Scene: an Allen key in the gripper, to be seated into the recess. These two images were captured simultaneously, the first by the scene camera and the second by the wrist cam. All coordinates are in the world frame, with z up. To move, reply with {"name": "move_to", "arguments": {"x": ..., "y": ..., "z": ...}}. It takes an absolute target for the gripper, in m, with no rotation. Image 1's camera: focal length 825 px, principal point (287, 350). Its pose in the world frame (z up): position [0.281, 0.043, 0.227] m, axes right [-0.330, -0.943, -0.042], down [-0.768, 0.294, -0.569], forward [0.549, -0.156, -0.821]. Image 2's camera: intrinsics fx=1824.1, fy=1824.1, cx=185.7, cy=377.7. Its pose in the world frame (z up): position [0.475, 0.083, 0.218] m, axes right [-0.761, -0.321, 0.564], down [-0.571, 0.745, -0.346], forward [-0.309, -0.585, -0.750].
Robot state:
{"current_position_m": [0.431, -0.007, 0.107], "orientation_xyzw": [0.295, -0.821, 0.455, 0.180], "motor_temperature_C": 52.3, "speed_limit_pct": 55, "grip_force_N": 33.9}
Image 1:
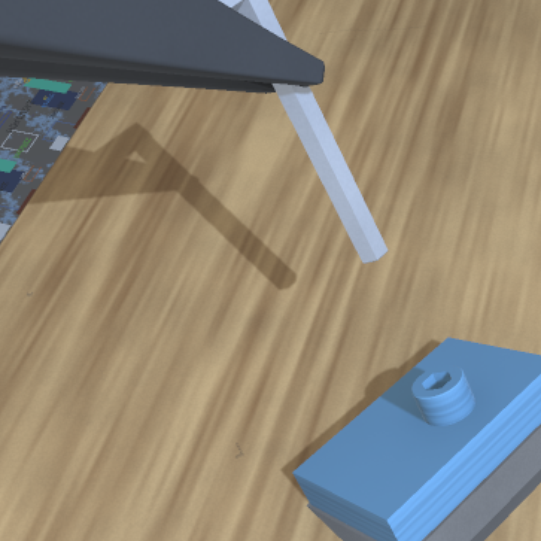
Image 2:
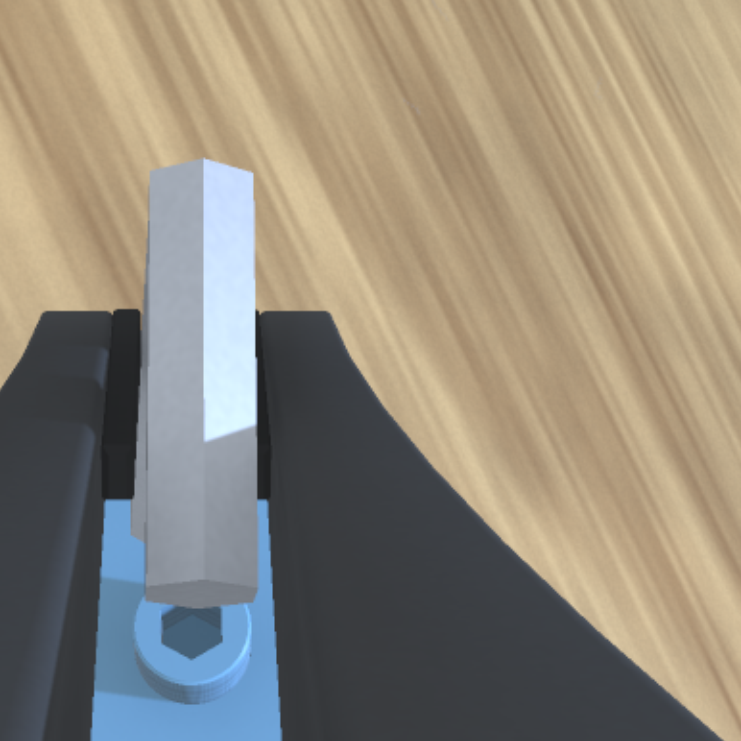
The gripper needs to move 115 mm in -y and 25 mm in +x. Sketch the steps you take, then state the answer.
Now at [0.431, -0.007, 0.107]
Move by [0.025, -0.115, 0.000]
x: 0.431 + 0.025 = 0.456
y: -0.007 - 0.115 = -0.122
z: 0.107 + 0.000 = 0.107
Final answer: {"name": "move_to", "arguments": {"x": 0.456, "y": -0.122, "z": 0.107}}
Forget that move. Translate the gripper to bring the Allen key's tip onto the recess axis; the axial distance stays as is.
{"name": "move_to", "arguments": {"x": 0.429, "y": -0.008, "z": 0.108}}
